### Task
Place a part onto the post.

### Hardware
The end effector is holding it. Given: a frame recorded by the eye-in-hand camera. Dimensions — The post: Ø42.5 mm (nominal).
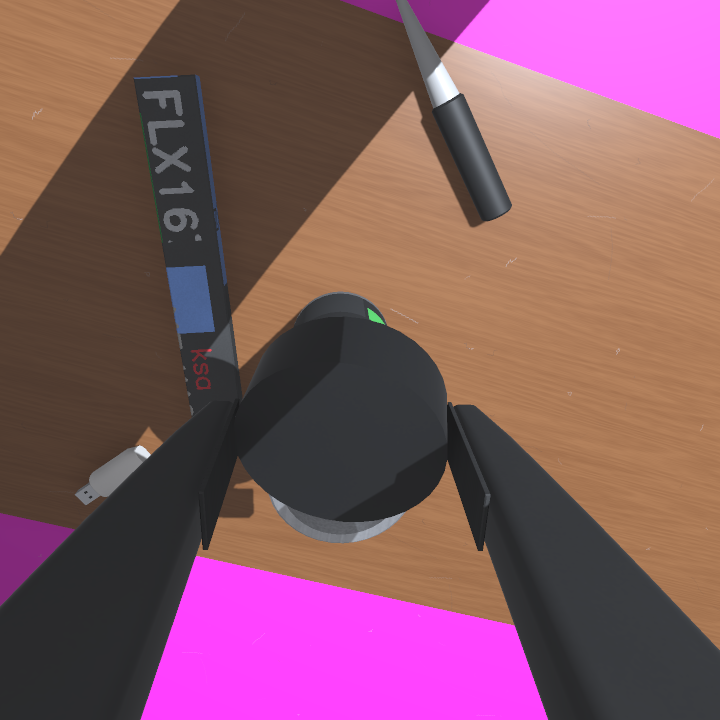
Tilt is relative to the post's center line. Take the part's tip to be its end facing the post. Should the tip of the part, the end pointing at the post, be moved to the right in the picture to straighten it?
No
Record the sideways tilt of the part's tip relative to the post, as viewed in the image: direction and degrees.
Right, 9°
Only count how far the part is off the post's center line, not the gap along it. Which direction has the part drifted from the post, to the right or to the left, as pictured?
It has drifted to the right.
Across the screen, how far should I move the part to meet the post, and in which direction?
2.4 mm to the left
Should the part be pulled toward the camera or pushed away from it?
pushed
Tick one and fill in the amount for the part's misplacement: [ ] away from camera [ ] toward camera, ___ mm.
Toward camera, 33.2 mm
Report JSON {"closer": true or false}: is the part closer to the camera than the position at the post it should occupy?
{"closer": true}
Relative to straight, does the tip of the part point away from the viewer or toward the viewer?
toward
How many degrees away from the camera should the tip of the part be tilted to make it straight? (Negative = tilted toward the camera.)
14°
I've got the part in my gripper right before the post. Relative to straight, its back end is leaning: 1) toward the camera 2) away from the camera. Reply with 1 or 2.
2
